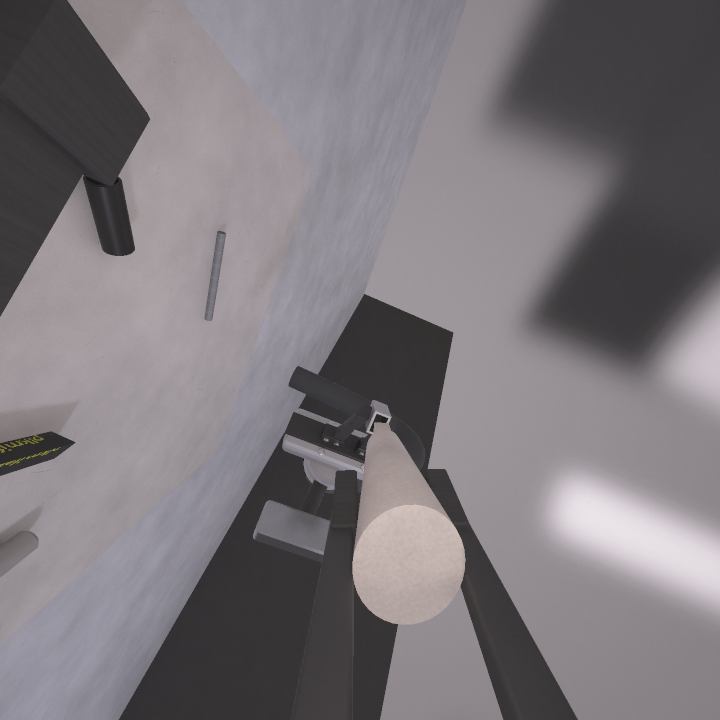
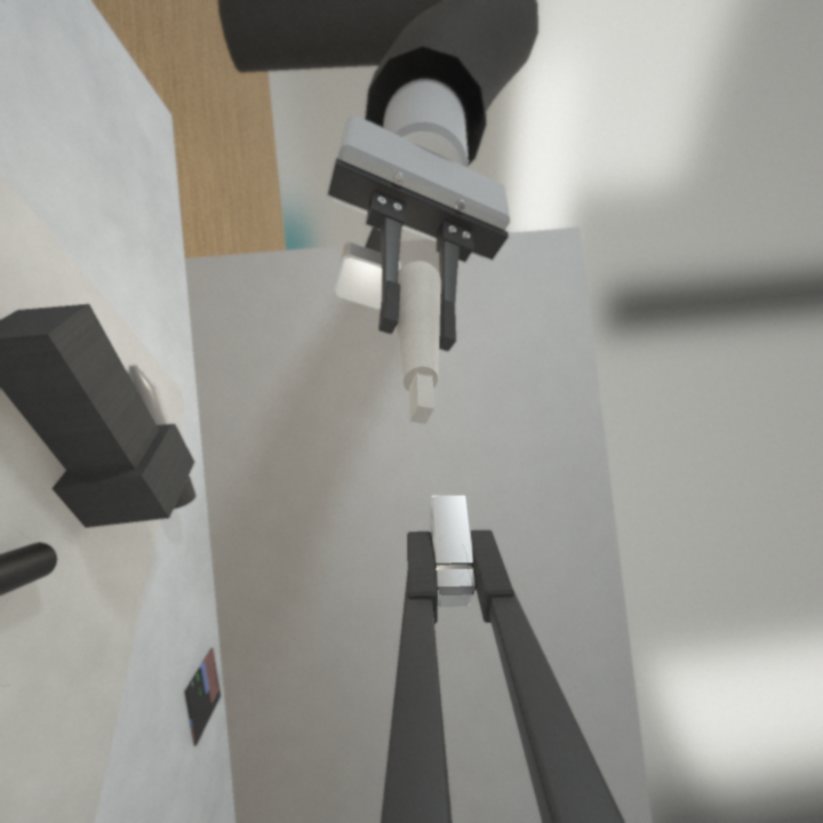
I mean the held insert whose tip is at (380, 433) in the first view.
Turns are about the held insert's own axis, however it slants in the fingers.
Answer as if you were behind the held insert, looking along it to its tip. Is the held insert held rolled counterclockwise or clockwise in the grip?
clockwise
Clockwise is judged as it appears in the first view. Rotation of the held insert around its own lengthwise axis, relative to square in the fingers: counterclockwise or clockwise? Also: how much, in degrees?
clockwise, 5°
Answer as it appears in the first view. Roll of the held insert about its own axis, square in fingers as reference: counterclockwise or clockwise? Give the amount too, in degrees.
clockwise, 5°
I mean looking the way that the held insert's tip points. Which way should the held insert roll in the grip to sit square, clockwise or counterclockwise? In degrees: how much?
counterclockwise, 5°
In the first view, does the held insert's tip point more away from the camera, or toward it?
away
